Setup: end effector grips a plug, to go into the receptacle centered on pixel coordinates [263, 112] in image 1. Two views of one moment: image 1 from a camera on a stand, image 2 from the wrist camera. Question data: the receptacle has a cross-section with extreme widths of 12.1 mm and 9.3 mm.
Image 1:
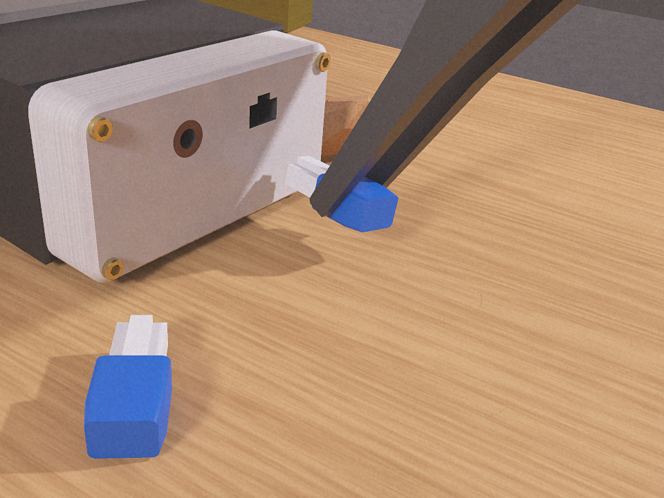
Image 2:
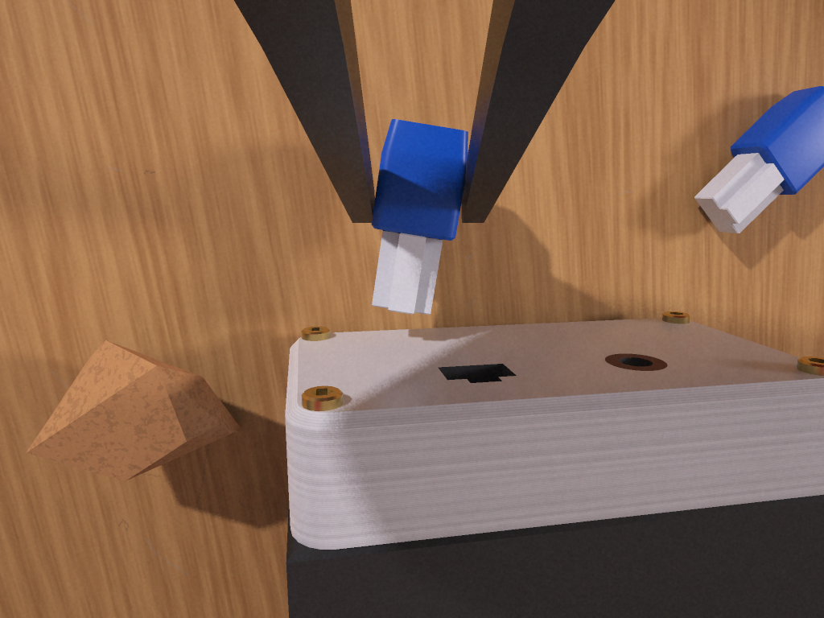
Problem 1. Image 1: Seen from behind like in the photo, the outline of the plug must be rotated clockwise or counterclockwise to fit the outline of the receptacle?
counterclockwise
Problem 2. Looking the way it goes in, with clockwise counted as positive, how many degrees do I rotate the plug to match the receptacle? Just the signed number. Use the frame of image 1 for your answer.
-10.6
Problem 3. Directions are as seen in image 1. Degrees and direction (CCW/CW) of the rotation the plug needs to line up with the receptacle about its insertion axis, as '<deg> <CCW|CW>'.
10.6 CCW
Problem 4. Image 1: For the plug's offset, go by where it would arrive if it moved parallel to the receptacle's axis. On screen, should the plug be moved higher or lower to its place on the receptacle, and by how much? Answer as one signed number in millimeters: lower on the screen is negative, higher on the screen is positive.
+13.0 mm
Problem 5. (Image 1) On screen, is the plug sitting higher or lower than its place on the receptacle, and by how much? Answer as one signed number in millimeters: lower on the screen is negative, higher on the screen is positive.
-13.0 mm
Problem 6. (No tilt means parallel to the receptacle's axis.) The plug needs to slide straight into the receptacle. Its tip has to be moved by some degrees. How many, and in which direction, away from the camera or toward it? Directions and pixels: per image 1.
8.2 degrees, toward the camera.
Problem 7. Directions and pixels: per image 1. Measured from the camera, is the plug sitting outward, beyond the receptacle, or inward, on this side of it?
Outward
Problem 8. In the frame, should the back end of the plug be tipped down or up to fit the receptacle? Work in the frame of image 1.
up
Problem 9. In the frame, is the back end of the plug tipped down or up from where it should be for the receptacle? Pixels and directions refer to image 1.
down
